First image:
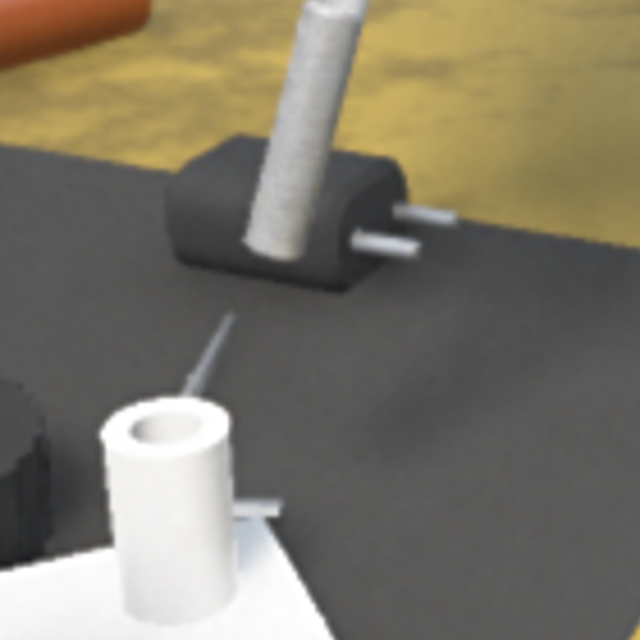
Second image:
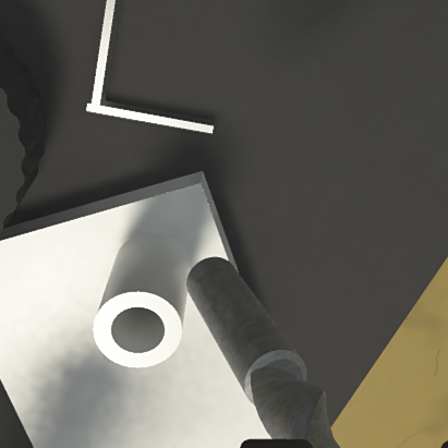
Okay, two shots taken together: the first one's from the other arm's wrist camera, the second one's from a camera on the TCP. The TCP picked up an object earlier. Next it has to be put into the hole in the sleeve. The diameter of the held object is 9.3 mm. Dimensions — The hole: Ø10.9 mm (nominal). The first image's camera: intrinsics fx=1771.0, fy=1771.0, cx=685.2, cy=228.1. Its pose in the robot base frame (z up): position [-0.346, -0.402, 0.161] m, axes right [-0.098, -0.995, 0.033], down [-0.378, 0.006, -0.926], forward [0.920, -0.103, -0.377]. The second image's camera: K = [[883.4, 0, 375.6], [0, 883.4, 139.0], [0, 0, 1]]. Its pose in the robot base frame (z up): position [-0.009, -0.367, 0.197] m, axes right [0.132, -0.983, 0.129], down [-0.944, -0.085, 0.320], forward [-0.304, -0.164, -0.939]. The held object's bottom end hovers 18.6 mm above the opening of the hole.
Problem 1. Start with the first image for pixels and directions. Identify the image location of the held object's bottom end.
x=273, y=252
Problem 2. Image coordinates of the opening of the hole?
x=166, y=427
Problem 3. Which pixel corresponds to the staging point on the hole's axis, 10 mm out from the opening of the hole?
x=160, y=367
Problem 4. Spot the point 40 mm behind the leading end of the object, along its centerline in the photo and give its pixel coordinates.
x=335, y=7
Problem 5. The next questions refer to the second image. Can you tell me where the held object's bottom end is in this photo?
x=210, y=279
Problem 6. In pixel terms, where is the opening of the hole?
x=138, y=330
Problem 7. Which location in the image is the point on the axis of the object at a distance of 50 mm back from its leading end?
x=300, y=417
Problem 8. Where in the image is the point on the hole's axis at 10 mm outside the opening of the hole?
x=131, y=356
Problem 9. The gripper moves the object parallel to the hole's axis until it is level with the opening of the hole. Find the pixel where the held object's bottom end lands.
x=215, y=235
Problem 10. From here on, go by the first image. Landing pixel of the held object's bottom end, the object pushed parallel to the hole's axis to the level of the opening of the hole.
x=279, y=358
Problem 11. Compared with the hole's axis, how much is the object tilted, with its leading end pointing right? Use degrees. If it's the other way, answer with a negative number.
-16
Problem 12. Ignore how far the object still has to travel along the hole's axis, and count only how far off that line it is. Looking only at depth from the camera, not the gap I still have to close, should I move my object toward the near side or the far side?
Toward the near side.
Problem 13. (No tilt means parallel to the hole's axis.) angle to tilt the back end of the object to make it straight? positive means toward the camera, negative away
+4°
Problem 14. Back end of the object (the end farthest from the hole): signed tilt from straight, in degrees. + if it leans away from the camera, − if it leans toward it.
4°
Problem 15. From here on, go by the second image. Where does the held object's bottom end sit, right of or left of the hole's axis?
right
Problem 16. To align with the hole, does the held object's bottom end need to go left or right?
left
